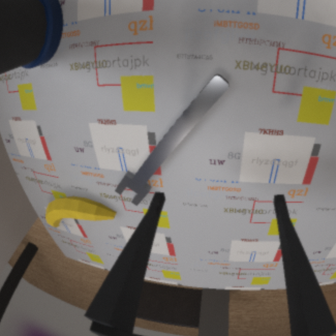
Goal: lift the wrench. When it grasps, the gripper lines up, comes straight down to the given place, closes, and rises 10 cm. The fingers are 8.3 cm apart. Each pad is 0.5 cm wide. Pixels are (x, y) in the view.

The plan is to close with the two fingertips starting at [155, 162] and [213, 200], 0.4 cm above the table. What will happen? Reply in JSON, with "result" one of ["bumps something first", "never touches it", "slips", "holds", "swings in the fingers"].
{"result": "bumps something first"}
